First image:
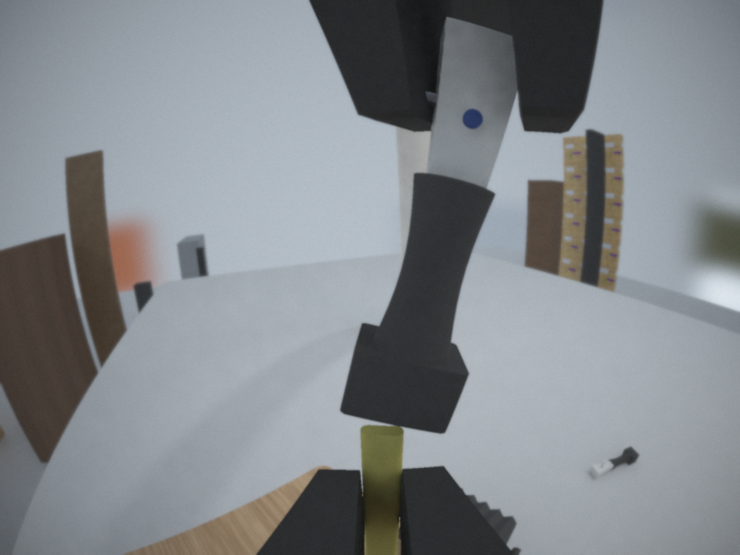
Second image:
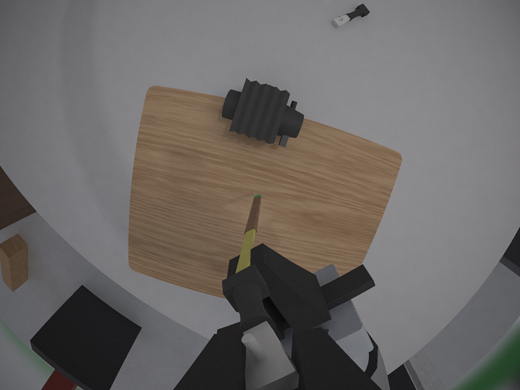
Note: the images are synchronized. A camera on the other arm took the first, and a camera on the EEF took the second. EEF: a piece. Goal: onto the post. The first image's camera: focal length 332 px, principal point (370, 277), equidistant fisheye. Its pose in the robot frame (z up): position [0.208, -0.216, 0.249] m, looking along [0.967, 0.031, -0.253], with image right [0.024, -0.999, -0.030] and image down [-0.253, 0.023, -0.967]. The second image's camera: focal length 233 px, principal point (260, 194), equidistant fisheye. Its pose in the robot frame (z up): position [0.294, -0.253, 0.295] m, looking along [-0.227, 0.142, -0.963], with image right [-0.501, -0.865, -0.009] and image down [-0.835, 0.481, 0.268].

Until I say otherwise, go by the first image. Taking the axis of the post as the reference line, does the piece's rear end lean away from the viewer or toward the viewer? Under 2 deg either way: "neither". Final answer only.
neither

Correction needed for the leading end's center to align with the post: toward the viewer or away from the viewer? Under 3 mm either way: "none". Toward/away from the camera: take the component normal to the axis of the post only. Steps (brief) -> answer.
The first image: leading end at (393, 405), post at (381, 430)
The second image: leading end at (243, 282), post at (241, 277)
Let g be the gap along the axis, d the offset away from the first image's camera, and s the offset to the right in the first image
s ≈ 1.7 mm
In the first image it looks 3.8 mm out along the axis: 0.8 g + 0.6 d - 0.01 s = 3.8
In the second image it looks 1.7 mm out along the axis: 0.54 g - 0.65 d - 0.54 s = 1.7
Solving: g = 4.8 mm, d = 0.0 mm
Final answer: none

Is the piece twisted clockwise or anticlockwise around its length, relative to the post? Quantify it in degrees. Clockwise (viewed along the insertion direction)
3 deg anticlockwise

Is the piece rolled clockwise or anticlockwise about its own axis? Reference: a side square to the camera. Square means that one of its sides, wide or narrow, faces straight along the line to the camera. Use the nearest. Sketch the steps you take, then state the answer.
Across its leading end, its midline runs from (344, 393) to (441, 414)
Square to the camera, that would run from (345, 390) to (441, 418)
So it's rolled about 9° anticlockwise
Final answer: Anticlockwise

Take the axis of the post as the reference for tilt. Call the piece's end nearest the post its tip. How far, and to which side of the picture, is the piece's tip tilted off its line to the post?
14° to the left

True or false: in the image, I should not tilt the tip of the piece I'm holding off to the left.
True

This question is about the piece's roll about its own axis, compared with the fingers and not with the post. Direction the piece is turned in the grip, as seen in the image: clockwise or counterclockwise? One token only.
counterclockwise

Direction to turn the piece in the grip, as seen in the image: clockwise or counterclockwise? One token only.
clockwise
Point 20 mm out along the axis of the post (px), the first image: (381, 306)
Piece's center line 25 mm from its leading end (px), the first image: (441, 237)
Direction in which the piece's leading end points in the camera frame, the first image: [-0.22, 0.95, 0.20]
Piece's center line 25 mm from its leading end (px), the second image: (254, 317)
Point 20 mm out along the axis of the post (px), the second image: (235, 307)
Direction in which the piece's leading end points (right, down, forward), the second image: [-0.19, -0.10, 0.98]
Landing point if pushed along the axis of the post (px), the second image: (245, 276)
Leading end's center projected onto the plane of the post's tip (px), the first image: (393, 430)
